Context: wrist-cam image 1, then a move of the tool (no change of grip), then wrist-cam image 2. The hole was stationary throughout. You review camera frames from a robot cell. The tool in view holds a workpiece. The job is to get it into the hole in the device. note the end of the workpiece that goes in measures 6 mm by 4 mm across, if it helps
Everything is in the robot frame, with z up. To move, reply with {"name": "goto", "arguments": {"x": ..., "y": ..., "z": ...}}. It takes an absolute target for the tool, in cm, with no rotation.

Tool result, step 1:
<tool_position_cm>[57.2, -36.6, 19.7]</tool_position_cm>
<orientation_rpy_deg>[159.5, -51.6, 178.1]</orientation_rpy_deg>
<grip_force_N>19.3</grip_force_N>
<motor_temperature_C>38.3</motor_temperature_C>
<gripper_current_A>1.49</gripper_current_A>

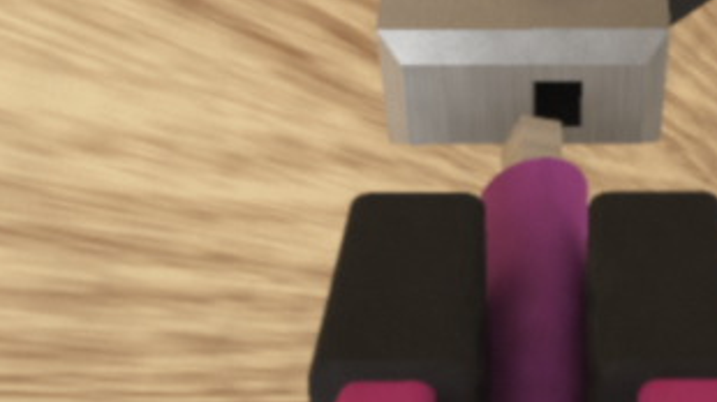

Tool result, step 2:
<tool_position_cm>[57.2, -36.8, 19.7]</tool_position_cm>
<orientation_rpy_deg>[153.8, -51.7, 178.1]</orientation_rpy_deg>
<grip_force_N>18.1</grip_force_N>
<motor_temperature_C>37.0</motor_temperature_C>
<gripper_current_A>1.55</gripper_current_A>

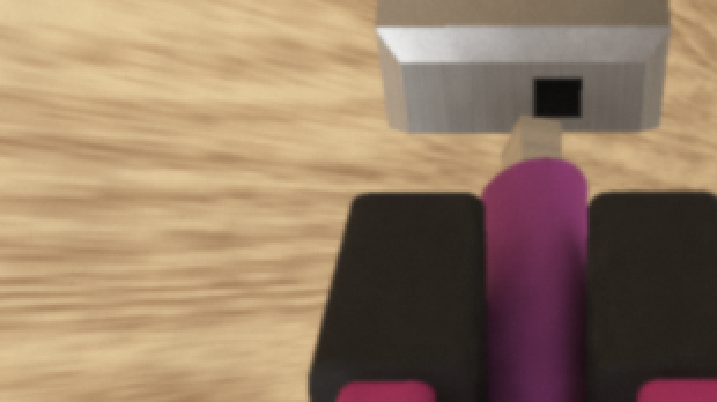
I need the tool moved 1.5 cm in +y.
{"name": "goto", "arguments": {"x": 57.2, "y": -35.3, "z": 19.7}}

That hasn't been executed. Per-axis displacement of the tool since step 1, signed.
[0.0, -0.2, 0.0]
